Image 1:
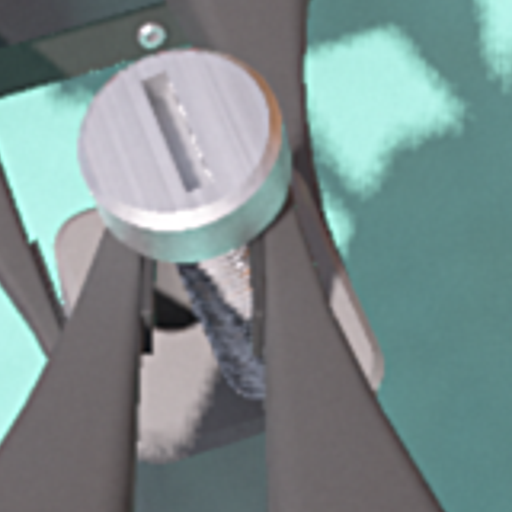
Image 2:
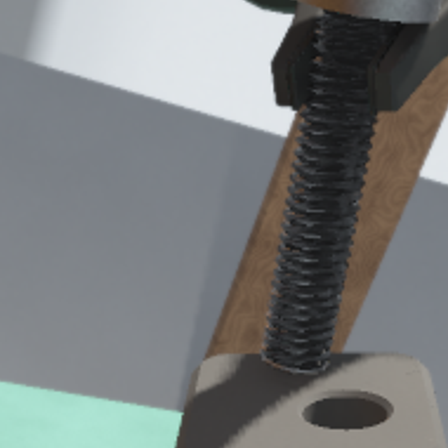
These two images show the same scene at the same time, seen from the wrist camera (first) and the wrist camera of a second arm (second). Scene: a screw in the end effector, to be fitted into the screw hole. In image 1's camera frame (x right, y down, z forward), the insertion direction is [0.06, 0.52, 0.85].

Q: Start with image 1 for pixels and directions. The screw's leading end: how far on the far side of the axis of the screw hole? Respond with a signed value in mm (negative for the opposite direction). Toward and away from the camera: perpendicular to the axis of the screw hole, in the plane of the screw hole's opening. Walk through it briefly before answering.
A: Image 1: tip at (262, 361), screw hole at (171, 287)
Image 2: tip at (293, 360), screw hole at (345, 408)
Let g be the gap along the axis, d the offset away from image 1's camera, and s the offset to the right in image 1
s ≈ 11.2 mm
In image 1 it looks -9.1 mm out along the axis: 0.45 g + 0.89 d - 0.06 s = -9.1
In image 2 it looks 6.7 mm out along the axis: 0.91 g - 0.39 d + 0.14 s = 6.7
Solving: g = 1.3 mm, d = -10.1 mm
Final answer: -10.1

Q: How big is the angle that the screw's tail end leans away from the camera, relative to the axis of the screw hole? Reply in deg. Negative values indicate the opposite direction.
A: -2

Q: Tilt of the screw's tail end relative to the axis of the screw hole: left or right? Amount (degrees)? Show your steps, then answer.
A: Tip at (262, 361)
50 mm back along its center line: (184, 155)
If it were straight, that would be at (281, 136)
The difference has a component of 95.7 px left
At about 10.85 px/mm, that's 95.7 / 10.85 = 8.8 mm
Its tail end leans asin(8.8 / 50) = 10° that way, so its tip points right
Final answer: 10 degrees left

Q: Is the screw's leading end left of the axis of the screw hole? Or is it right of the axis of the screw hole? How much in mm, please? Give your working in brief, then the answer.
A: Tip at (262, 361), screw hole at (171, 287)
Gap along the axis ≈ 1.3 mm
Pushed straight in, it lands at (261, 366)
Its miss has a component of 92.2 px right
Scale that way ≈ 8.24 px/mm
Offset = 92.2 / 8.24 = 11.2 mm
Final answer: 11.2 mm right

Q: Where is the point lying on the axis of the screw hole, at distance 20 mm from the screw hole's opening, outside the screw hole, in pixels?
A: (168, 207)

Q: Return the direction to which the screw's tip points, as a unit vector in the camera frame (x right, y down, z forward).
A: [0.23, 0.49, 0.84]

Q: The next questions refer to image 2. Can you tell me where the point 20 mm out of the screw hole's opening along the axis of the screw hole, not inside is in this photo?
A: (347, 258)

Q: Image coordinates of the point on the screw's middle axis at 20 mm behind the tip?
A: (319, 221)

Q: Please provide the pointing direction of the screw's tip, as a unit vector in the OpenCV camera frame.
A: [-0.15, 0.85, 0.51]

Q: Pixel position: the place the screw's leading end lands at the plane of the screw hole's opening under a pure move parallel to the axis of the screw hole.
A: (293, 369)
